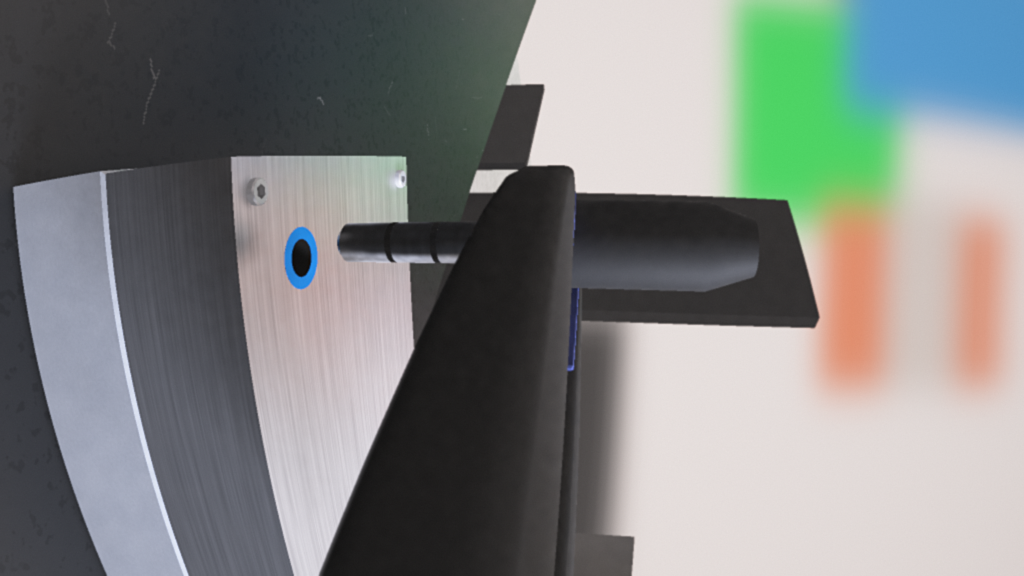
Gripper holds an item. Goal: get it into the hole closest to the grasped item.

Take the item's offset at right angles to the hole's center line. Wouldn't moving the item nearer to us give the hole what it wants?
No

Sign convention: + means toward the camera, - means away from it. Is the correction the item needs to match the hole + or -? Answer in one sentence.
The correction is -.

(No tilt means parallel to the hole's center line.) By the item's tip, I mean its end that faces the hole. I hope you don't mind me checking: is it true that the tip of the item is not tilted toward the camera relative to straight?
Yes

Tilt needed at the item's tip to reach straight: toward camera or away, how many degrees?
Toward, 2°

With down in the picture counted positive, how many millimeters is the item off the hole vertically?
-2.7 mm

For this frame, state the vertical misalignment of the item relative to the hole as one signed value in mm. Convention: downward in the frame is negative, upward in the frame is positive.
+2.7 mm

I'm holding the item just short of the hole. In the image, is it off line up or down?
up
